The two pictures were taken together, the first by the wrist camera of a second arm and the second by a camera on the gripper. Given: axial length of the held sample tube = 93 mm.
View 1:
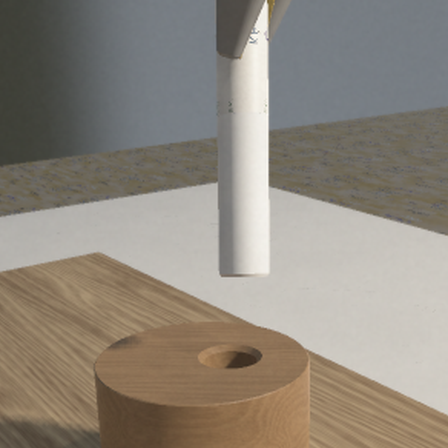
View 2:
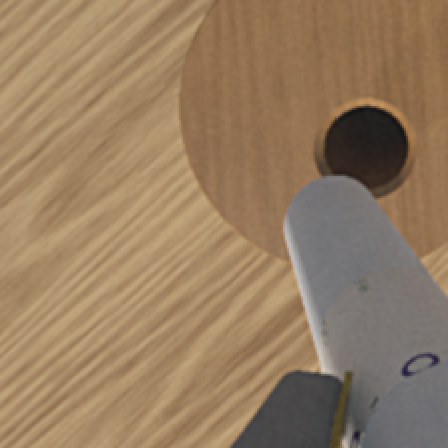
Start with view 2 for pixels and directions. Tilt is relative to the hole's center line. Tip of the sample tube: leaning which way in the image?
Left
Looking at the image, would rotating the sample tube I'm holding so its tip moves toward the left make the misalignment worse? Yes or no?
Yes
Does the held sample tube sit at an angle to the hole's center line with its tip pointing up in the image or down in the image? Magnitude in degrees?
1° down
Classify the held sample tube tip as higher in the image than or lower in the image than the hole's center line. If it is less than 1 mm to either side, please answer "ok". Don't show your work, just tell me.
lower
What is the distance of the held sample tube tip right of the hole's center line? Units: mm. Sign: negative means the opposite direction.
-3
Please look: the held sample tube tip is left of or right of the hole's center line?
left
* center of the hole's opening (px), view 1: (229, 356)
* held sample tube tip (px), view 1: (244, 276)
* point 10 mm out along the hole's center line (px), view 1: (228, 325)
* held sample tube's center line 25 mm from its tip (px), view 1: (243, 189)
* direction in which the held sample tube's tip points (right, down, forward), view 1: [0.02, 1.00, 0.08]
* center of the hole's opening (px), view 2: (365, 149)
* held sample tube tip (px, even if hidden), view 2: (330, 220)
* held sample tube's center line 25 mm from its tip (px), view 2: (356, 272)
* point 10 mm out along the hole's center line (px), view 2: (359, 161)
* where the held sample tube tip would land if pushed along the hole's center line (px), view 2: (351, 177)
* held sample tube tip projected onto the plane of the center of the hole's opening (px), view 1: (246, 360)
